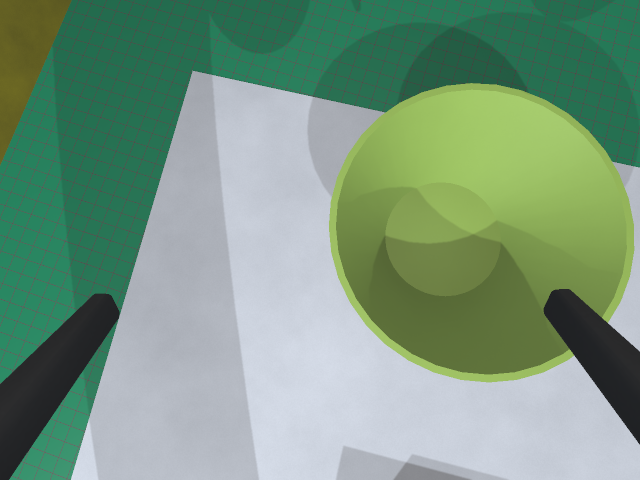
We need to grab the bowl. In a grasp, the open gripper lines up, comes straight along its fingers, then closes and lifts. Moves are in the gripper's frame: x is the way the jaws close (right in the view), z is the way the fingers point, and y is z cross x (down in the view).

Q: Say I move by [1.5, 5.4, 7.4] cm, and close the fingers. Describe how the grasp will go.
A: It swings in the fingers, since they grip too far from its center of mass.
